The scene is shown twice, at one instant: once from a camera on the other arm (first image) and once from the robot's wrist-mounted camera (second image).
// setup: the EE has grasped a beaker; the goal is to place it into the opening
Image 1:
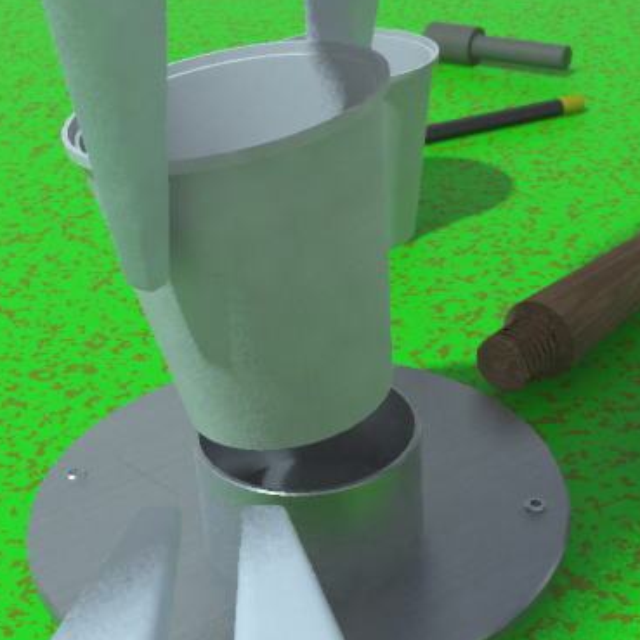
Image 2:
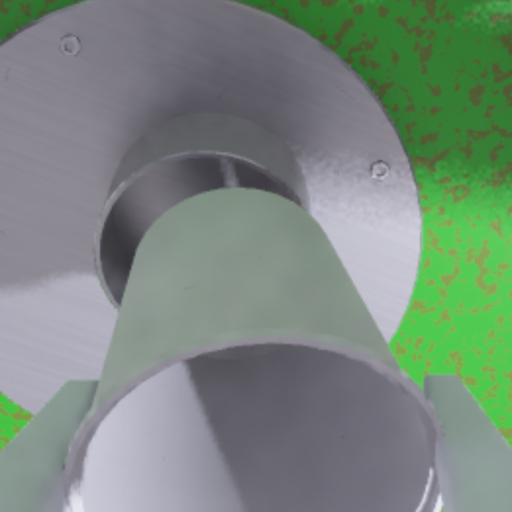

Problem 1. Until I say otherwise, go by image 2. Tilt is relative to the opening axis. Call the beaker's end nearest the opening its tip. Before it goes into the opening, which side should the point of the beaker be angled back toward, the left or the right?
It should be angled back toward the right.
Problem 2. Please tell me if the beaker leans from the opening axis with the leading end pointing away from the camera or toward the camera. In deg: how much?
5° toward
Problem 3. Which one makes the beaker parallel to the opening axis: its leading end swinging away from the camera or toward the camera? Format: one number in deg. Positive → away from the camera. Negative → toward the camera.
+5
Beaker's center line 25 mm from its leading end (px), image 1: (264, 277)
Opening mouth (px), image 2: (206, 256)
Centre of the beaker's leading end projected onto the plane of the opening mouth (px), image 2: (235, 252)
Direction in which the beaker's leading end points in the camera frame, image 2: [-0.14, -0.52, 0.84]
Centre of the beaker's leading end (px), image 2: (235, 278)
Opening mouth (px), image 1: (306, 424)
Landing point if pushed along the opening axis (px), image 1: (293, 441)
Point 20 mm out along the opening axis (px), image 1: (300, 340)
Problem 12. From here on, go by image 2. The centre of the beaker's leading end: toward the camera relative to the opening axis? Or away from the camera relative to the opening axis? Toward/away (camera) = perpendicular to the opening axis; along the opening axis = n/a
Toward
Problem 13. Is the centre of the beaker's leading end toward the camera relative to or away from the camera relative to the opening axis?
Toward
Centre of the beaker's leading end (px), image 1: (289, 388)
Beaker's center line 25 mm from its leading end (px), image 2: (244, 352)
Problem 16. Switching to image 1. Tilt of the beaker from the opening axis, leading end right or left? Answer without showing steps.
Right
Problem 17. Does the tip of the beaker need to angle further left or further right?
Further left
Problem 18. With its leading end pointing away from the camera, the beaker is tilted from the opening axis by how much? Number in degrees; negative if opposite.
0
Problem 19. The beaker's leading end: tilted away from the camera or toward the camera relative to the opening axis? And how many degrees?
0°
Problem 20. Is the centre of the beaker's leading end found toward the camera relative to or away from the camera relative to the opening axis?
Toward
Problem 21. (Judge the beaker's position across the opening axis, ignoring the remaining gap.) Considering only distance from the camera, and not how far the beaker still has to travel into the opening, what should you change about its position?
Move it farther from the camera
